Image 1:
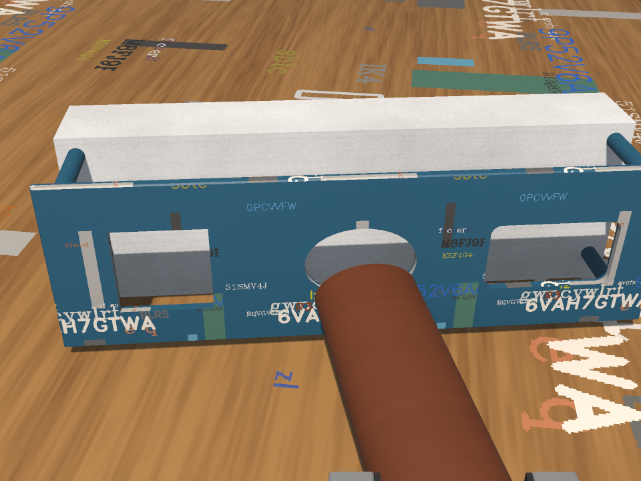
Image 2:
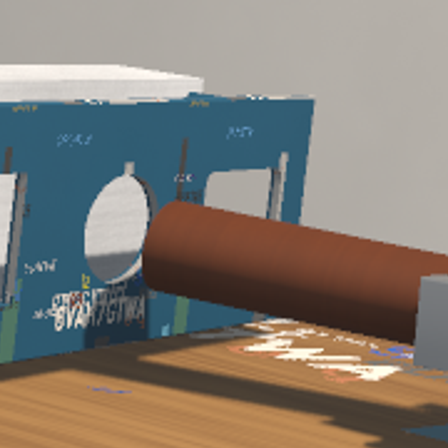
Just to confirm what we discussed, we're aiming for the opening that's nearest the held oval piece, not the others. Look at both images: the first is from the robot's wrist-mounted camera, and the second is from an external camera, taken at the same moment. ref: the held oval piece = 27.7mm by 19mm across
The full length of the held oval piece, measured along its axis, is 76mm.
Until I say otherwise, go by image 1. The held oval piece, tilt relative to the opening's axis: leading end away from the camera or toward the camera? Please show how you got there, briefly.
If it were straight, the held oval piece would be seen about 37° from end-on
It's seen about 41° from end-on
Its rear end leans 41 - 37 = 4° away from the camera, so its leading end points toward the camera
=> Toward

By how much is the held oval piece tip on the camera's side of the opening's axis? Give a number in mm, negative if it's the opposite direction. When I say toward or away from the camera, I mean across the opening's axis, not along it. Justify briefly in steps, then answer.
Image 1: leading end at (365, 292), opening at (361, 263)
Image 2: leading end at (167, 246), opening at (122, 228)
Let g be the gap along the axis, d the offset away from image 1's camera, and s the offset to the right in image 1
s ≈ -0.5 mm
In image 1 it looks 7.8 mm out along the axis: 0.57 g + 0.82 d = 7.8
In image 2 it looks 9.9 mm out along the axis: 0.88 g + 0.16 d + 0.44 s = 9.9
Solving: g = 11.2 mm, d = 1.7 mm
=> -1.7

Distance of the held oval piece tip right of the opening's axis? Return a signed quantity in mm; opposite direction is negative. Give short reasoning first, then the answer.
Leading end at (365, 292), opening at (361, 263)
Gap along the axis ≈ 11.2 mm
Pushed straight in, it lands at (360, 269)
Its miss has a component of 2.0 px left
Scale that way ≈ 3.59 px/mm
Offset = 2.0 / 3.59 = 0.6 mm
=> -0.6

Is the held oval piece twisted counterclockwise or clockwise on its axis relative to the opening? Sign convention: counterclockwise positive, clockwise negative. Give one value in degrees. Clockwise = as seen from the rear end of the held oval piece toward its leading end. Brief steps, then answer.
Across its leading end, its midline runs from (315, 298) to (414, 286)
Matched to the opening, that would run from (315, 298) to (414, 287)
So it's rolled about 0°
=> 0

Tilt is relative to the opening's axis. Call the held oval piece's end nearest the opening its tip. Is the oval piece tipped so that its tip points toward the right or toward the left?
Its tip points toward the left.

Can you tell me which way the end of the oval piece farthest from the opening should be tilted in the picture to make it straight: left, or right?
Left

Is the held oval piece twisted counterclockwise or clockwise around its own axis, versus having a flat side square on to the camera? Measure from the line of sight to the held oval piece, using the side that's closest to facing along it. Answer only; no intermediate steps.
Clockwise
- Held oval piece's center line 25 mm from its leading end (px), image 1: (390, 356)
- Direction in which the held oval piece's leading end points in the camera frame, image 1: [-0.19, -0.56, 0.81]
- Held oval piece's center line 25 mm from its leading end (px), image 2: (280, 269)
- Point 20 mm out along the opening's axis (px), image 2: (207, 244)
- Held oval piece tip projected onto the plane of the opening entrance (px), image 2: (120, 237)
